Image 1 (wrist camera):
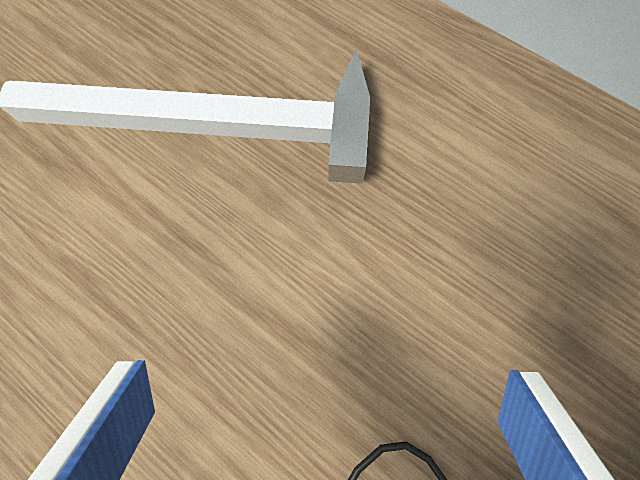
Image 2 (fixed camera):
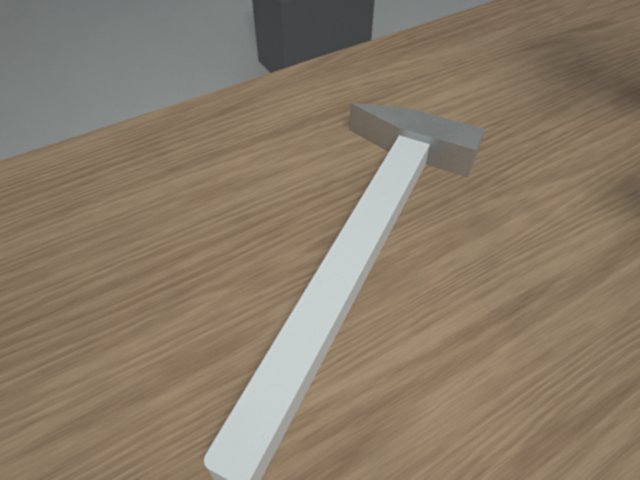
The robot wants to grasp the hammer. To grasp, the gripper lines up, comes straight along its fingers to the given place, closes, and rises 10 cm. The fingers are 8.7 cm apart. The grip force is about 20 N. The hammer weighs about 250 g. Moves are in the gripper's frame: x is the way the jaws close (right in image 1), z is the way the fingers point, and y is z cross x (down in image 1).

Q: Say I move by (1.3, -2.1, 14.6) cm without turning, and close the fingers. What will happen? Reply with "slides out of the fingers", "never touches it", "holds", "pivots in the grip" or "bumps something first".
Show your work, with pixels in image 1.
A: Open fingertips: (275, 172) and (429, 174)
Their height above the table: 1.4 cm
Way in: clear.
The fingers overlap it by 0.4 cm from their tips.
Width at the pads: 2.0 cm
Once gripped, the pads press on it head-on.
Weight: about 250 g
Center of mass: (323, 123)
The pads can hold that.
Answer: holds
